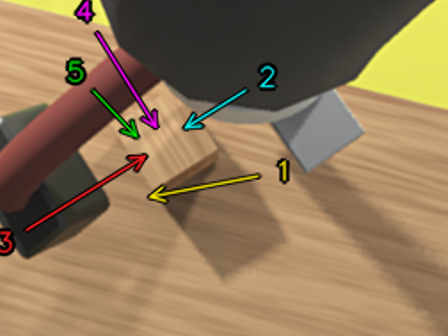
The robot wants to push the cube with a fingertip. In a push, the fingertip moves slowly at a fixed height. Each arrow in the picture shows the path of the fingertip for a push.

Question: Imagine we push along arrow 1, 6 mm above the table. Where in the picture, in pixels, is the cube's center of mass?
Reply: (166, 143)

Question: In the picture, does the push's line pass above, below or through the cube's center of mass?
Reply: Below it

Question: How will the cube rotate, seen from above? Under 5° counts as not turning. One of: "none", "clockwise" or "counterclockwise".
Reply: clockwise
